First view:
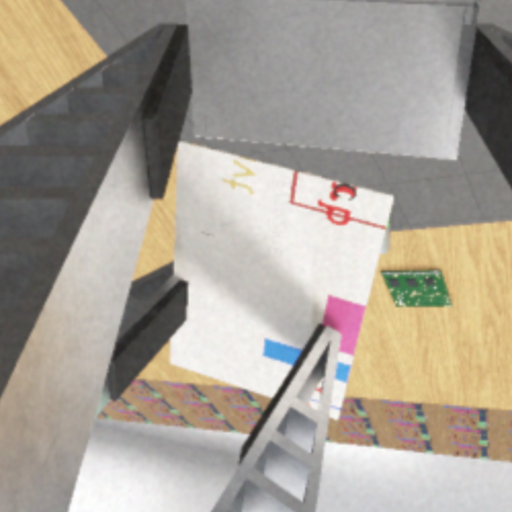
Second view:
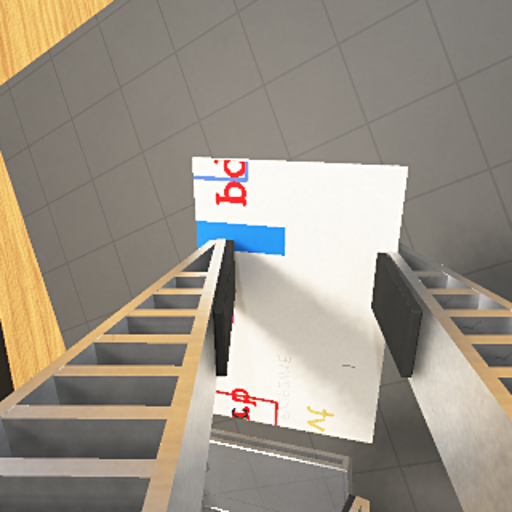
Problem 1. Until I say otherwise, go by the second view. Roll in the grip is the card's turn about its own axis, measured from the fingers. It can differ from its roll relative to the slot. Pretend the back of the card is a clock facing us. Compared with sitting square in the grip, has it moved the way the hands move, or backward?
It has moved the way the hands move, 14.3°.

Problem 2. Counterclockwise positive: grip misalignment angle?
-14.3°

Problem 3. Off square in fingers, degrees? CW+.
+14.3°

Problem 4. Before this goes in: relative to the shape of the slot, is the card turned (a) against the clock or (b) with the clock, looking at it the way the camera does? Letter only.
a

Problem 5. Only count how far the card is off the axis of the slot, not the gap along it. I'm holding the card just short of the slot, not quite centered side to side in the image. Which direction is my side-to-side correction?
Leftward.

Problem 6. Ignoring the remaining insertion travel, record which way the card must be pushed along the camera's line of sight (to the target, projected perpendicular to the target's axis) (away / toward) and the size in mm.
Away, 2.7 mm

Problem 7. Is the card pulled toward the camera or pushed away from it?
pulled

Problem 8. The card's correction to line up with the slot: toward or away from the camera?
Away

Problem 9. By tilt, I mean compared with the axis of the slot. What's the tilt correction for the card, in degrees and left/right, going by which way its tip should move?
6.7° right

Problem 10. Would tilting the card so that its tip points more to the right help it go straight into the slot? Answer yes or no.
yes

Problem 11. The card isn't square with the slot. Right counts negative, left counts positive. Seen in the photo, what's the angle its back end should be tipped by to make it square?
6.7°
